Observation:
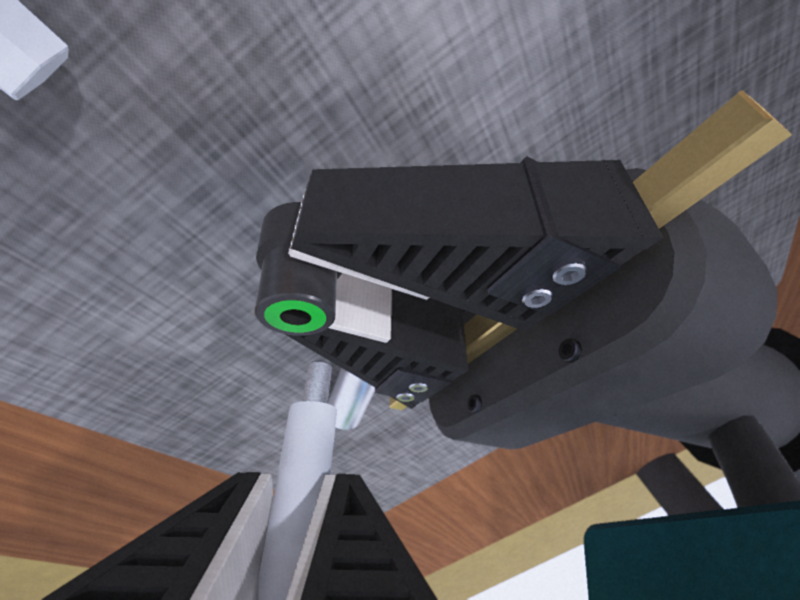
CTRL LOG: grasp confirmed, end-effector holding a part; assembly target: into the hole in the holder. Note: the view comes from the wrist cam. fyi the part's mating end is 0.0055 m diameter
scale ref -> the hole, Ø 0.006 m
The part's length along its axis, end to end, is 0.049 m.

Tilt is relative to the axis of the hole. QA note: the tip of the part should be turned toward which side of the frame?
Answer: Left
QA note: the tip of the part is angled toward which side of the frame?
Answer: Right
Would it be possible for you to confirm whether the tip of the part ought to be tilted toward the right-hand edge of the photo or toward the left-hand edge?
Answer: It ought to be tilted toward the left-hand edge.
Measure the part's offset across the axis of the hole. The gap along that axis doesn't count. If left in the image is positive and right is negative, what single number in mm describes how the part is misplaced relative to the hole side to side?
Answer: -5.9 mm
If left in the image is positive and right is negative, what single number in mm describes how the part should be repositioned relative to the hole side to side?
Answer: +5.9 mm
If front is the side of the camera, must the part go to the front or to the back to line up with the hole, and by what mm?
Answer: To the front, 19.1 mm.
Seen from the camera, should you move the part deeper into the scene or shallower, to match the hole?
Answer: Shallower
